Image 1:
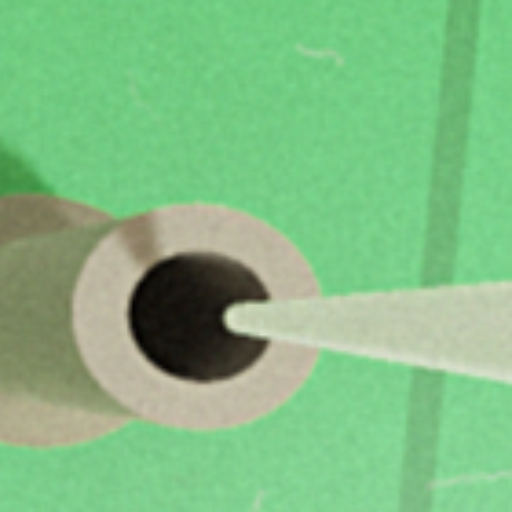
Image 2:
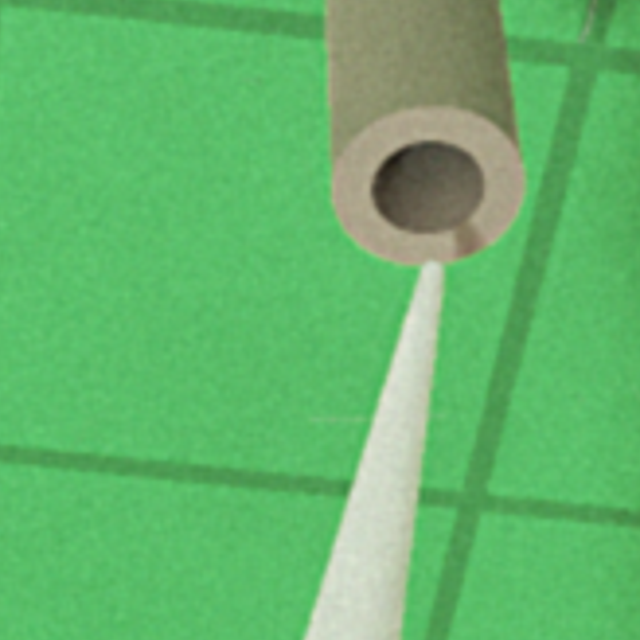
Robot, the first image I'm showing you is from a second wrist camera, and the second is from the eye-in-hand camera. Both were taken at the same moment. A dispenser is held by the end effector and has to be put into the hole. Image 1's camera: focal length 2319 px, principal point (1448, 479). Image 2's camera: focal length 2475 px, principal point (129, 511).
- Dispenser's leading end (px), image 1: (239, 318)
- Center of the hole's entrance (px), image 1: (202, 317)
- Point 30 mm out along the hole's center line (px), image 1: (339, 313)
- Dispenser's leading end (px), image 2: (433, 271)
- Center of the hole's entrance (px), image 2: (428, 188)
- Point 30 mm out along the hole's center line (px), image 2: (455, 510)
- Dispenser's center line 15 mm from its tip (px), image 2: (399, 425)
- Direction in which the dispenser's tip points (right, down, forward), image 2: [0.21, -0.64, 0.74]
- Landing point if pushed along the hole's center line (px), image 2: (426, 186)
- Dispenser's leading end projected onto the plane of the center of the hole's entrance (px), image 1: (204, 319)

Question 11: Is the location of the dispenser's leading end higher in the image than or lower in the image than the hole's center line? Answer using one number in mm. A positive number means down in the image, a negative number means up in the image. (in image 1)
0.1

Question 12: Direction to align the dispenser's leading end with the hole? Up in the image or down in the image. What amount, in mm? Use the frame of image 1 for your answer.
0.1 mm up

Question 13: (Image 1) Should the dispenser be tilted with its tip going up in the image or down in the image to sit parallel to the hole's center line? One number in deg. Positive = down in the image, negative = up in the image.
1

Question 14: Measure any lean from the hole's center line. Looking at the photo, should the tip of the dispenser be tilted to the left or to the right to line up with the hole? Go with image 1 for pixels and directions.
To the right.
